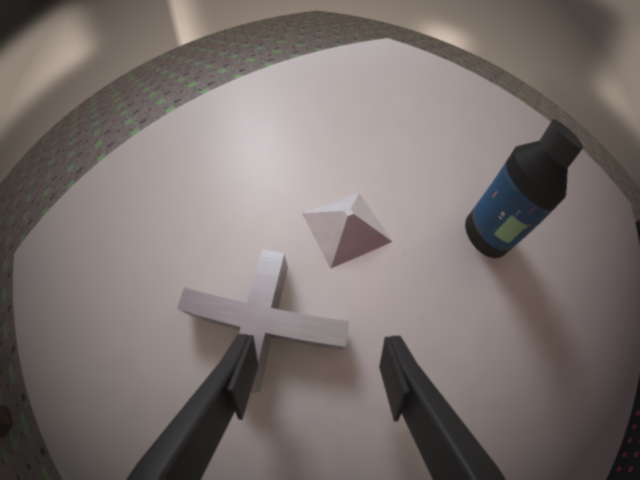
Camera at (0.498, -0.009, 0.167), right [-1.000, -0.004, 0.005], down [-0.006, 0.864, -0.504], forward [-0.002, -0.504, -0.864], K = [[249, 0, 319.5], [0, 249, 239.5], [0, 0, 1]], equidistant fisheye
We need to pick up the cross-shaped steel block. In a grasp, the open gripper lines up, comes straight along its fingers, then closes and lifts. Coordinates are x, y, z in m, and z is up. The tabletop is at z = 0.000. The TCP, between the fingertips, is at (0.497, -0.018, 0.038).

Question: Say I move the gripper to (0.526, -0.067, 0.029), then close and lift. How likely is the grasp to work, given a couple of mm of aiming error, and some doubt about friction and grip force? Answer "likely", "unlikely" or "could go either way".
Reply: could go either way

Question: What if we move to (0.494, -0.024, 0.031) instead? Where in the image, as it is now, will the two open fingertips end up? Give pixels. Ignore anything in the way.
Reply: (266, 340) and (384, 341)

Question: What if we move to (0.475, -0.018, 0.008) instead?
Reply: (303, 356) and (404, 353)
